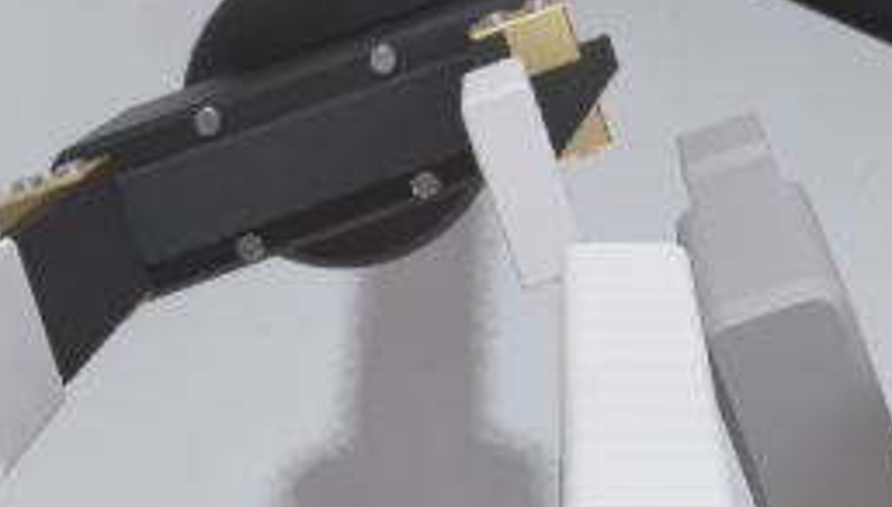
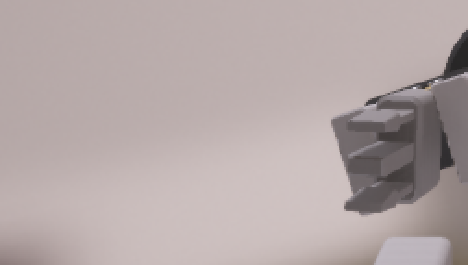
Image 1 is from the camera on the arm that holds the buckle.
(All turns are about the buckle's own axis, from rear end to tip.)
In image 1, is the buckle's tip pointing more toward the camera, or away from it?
Away
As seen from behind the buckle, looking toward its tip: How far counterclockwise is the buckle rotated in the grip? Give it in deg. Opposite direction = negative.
20
